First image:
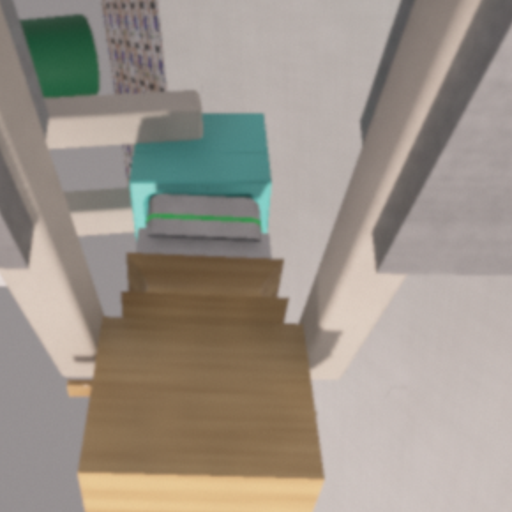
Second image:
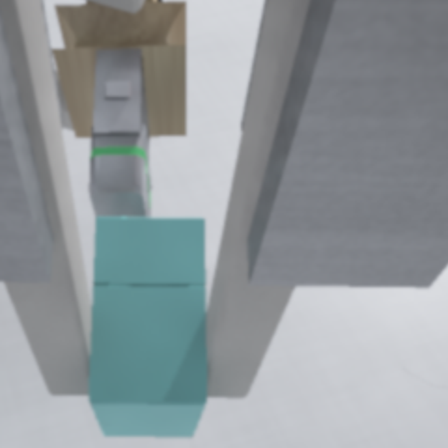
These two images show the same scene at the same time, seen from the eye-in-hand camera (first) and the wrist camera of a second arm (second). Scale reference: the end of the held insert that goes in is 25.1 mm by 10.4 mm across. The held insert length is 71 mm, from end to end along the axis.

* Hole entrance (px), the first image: [200, 214]
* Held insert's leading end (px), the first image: [203, 214]
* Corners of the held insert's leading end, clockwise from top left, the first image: [151, 193], [257, 198], [253, 233], [151, 229]
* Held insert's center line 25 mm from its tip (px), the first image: [202, 289]
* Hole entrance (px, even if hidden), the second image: [150, 257]
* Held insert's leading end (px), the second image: [122, 223]
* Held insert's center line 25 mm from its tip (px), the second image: [124, 115]
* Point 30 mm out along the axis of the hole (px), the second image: [151, 123]
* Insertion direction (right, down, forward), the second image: [-0.01, 0.96, -0.28]
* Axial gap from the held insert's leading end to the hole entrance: 0.0076 m
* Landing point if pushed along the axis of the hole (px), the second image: [121, 258]
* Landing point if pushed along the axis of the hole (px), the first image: [203, 194]

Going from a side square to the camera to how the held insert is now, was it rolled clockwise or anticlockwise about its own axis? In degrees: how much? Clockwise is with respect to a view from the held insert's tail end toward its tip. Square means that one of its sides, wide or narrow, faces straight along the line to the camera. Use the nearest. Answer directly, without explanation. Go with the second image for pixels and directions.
6 degrees clockwise

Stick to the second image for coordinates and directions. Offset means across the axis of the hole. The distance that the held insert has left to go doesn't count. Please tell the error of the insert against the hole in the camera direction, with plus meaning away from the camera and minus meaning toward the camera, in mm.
+0.9 mm

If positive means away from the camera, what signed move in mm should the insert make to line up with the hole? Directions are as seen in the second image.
-0.9 mm

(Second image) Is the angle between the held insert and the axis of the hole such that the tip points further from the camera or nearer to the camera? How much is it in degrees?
0 degrees

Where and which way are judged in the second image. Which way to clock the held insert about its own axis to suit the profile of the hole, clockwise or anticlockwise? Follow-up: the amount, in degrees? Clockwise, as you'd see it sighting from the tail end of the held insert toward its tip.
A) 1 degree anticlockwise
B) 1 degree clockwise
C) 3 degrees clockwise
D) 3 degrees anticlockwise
D
